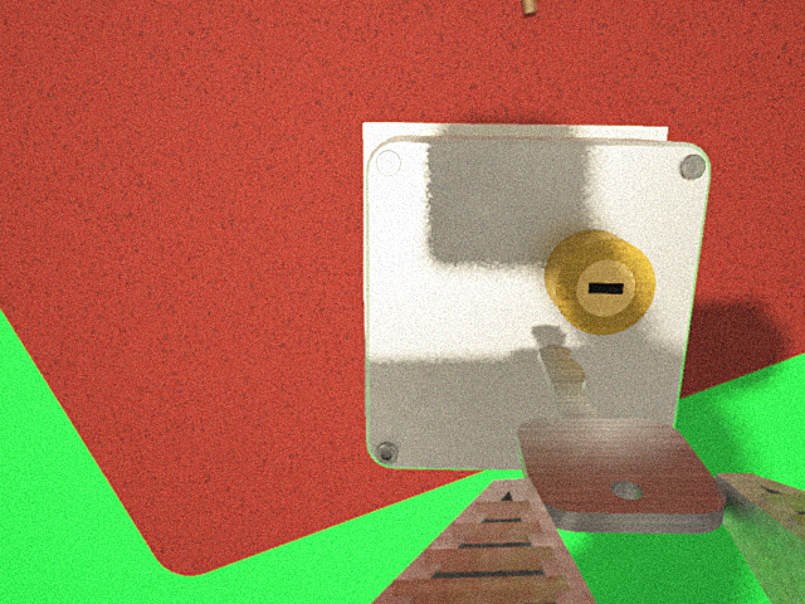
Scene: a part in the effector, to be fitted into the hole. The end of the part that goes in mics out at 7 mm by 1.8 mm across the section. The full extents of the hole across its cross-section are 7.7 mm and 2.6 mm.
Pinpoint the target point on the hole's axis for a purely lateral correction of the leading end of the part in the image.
(624, 304)
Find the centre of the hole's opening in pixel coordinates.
(605, 288)
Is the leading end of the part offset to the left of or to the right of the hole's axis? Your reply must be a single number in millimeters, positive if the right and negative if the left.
-13.8
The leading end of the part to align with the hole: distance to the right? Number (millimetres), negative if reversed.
13.8
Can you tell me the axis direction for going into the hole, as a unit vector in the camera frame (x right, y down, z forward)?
[0.01, -0.27, 0.96]
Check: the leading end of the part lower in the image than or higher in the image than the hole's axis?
Lower
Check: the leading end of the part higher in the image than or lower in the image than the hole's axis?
Lower
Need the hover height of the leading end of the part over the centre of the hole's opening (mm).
12.9
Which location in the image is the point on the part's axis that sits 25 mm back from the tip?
(579, 403)
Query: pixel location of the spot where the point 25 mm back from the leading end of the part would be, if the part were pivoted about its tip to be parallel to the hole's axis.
(584, 399)
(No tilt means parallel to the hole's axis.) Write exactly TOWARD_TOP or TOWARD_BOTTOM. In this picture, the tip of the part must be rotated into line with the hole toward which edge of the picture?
TOWARD_BOTTOM
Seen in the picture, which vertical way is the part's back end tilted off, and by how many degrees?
Down, 2°
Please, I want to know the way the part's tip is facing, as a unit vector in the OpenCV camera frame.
[0.04, -0.30, 0.95]
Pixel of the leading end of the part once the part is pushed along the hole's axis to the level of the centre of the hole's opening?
(540, 329)
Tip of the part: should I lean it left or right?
Left.
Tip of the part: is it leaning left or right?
Right.
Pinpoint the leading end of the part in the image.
(552, 348)
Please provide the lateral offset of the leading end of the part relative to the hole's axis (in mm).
16.8
